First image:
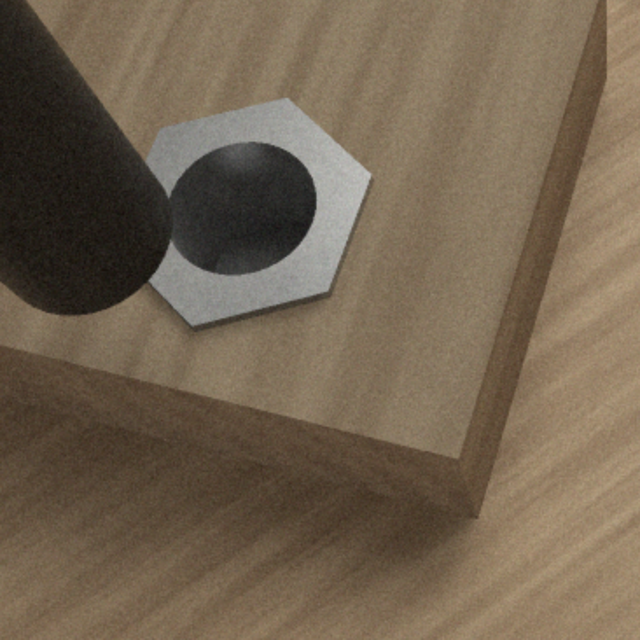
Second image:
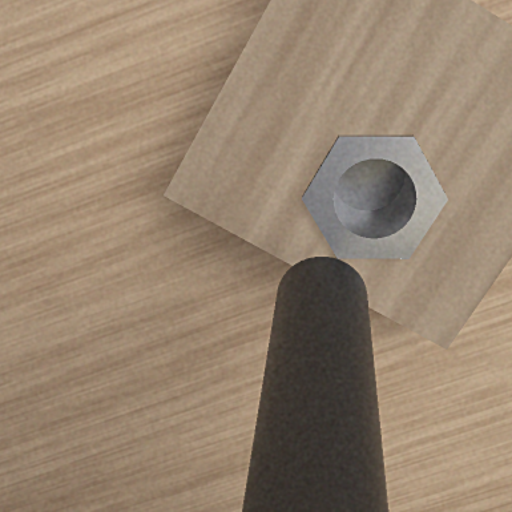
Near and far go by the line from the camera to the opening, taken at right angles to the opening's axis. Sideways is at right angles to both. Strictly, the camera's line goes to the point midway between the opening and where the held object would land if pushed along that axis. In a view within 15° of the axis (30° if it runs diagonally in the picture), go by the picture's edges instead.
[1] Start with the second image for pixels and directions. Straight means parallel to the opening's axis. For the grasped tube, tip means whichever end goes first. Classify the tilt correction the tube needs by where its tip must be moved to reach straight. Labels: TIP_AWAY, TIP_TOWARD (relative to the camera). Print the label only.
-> TIP_AWAY
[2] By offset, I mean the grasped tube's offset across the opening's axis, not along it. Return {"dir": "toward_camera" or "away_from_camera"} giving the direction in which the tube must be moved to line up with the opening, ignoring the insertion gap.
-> {"dir": "toward_camera"}
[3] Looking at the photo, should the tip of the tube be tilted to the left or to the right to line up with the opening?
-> To the left.
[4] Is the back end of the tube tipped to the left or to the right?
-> left
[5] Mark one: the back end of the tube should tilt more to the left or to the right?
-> right
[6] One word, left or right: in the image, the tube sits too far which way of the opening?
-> left
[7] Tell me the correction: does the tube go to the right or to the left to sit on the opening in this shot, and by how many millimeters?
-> To the right, 12 millimeters
